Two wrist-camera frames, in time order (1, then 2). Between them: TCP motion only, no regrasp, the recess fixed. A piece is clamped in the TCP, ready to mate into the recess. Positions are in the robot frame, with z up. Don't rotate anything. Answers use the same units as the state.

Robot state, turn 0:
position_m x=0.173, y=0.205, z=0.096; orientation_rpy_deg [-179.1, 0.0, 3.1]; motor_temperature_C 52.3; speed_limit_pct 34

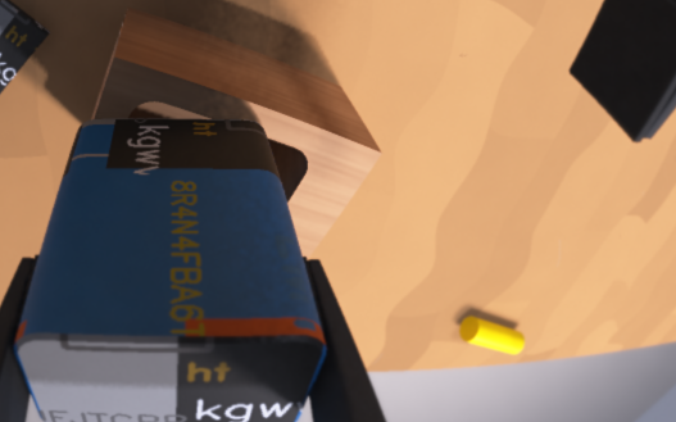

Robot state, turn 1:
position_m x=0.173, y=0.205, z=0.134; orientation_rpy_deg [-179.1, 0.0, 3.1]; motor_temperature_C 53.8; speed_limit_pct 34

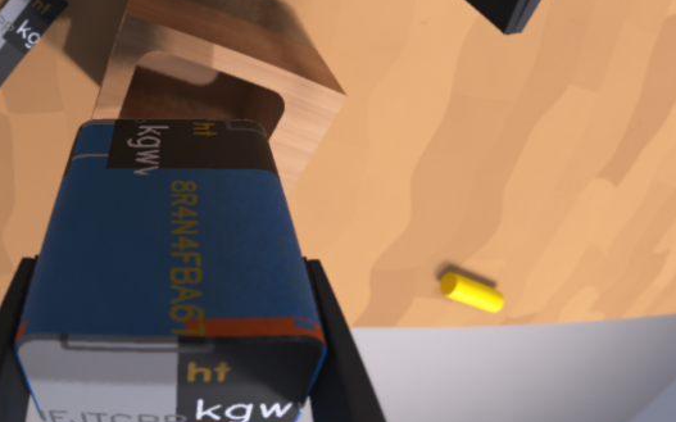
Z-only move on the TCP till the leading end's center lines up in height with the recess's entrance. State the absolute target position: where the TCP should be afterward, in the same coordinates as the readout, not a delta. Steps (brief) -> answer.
Now at x=0.173, y=0.205, z=0.134
Move by x=0.000, y=0.000, z=-0.041
x: 0.173 + 0.000 = 0.173
y: 0.205 + 0.000 = 0.205
z: 0.134 - 0.041 = 0.093
Final answer: x=0.173, y=0.205, z=0.093

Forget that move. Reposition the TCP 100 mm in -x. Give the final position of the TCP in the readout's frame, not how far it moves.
x=0.073, y=0.205, z=0.134

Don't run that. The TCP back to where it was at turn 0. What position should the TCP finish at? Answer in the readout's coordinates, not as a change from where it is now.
x=0.173, y=0.205, z=0.096
